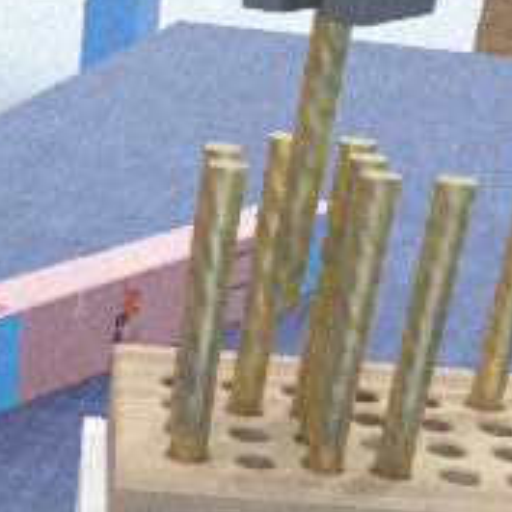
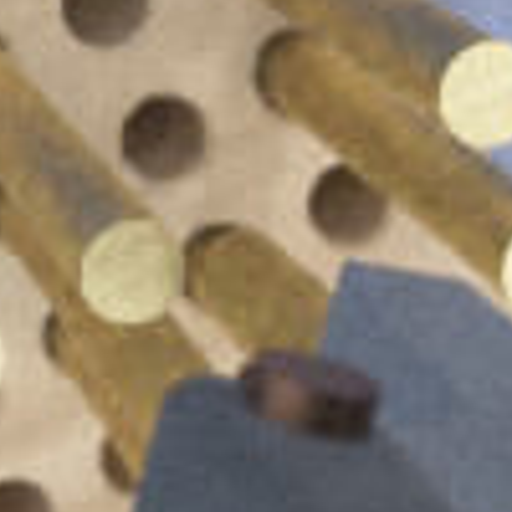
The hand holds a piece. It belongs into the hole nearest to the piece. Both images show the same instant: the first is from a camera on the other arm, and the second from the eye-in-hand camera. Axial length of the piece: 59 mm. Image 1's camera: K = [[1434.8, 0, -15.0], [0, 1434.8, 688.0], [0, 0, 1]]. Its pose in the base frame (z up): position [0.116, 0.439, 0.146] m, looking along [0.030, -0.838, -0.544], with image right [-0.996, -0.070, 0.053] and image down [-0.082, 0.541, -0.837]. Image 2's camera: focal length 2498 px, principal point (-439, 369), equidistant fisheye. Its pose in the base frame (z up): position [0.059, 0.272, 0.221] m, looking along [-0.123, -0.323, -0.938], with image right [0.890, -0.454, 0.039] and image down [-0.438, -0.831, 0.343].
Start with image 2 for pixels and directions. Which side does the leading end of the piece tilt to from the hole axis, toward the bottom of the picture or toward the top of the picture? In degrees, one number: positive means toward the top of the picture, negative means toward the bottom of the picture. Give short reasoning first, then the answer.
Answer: Leading end at (241, 271)
10 mm back along its center line: (284, 312)
If it were straight, that would be at (289, 322)
The difference has a component of 9.7 px toward the top of the picture
At about 15.67 px/mm, that's 9.7 / 15.67 = 0.6 mm
Its back end leans asin(0.6 / 10) = 3° that way, so its leading end points toward the bottom of the picture
=> -3
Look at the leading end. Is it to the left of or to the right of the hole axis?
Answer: left
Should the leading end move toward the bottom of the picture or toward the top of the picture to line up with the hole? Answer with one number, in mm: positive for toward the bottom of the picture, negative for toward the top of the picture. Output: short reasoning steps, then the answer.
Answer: Leading end at (241, 271), hole at (165, 139)
Gap along the axis ≈ 21.7 mm
Pushed straight in, it lands at (154, 179)
Its miss has a component of 40.1 px toward the bottom of the picture
Scale that way ≈ 13.37 px/mm
Offset = 40.1 / 13.37 = 3.0 mm
=> -3.0
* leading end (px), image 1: (280, 303)
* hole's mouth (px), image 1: (249, 433)
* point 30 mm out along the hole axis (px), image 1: (278, 255)
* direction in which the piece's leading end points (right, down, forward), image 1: [-0.05, 0.80, 0.60]
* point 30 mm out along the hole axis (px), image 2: (295, 267)
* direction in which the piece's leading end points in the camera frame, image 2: [0.00, -0.28, 0.96]
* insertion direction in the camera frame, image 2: [-0.04, -0.34, 0.94]
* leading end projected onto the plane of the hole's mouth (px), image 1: (259, 428)
